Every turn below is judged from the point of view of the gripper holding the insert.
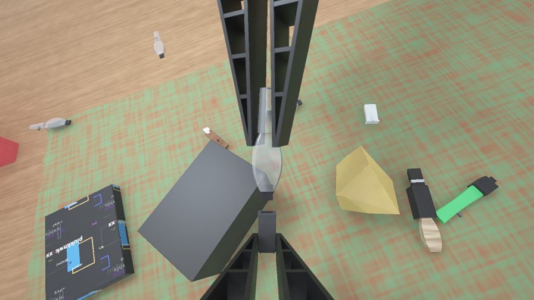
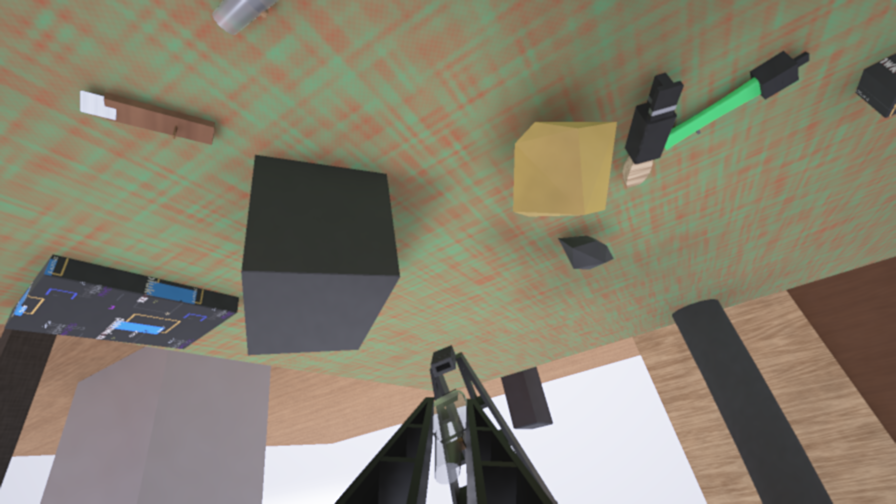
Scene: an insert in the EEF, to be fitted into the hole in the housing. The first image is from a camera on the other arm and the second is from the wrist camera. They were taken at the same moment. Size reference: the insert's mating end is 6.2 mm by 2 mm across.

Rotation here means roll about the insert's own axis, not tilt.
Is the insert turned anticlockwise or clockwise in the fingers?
Anticlockwise

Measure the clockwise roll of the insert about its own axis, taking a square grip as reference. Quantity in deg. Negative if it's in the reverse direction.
-29
